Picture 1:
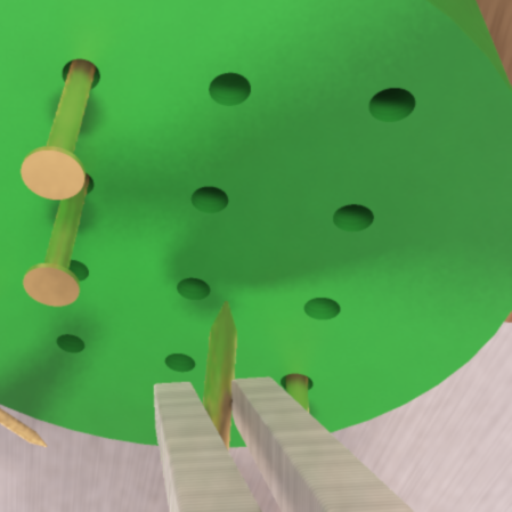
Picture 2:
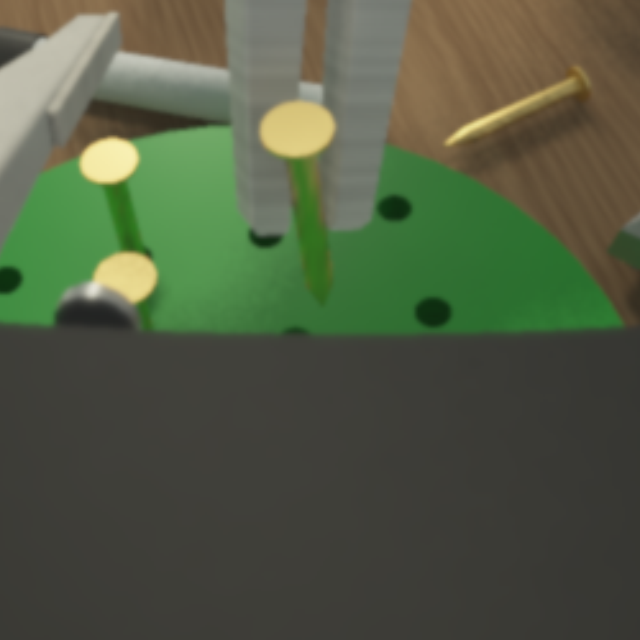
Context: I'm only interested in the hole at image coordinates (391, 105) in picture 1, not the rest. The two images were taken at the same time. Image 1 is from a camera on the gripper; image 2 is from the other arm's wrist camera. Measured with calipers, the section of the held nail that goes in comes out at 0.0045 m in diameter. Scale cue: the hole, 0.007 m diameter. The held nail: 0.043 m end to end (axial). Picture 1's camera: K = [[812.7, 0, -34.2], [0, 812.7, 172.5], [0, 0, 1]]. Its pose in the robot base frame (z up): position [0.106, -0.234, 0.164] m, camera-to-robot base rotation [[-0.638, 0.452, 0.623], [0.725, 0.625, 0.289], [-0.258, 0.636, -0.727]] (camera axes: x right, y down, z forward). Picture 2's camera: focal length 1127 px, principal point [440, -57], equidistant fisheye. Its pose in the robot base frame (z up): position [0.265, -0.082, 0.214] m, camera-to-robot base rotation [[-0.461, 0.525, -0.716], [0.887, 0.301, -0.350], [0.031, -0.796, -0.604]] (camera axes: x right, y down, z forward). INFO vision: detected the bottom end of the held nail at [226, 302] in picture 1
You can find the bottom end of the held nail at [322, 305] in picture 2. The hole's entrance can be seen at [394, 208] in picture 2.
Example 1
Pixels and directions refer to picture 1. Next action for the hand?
Tilt the held nail's rear end 2.2° right, pivoting on its leading end. Move the held nail 28.6 mm right and 26.4 mm toward the camera. Then guide it straight in.

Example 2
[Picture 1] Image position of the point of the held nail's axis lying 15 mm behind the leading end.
[220, 369]

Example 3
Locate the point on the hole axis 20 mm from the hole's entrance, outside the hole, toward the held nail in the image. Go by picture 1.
[408, 182]

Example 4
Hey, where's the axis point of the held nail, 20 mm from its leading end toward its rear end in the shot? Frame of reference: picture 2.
[311, 231]

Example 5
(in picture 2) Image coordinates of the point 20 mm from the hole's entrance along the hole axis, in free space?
[394, 140]

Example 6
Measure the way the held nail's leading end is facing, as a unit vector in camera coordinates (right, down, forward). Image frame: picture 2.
[0.00, 0.79, 0.62]

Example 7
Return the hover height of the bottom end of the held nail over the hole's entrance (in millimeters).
19.8

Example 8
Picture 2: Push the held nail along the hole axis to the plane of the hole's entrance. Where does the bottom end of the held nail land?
[328, 367]

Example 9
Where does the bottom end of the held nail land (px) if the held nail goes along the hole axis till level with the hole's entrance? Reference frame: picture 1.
[228, 227]
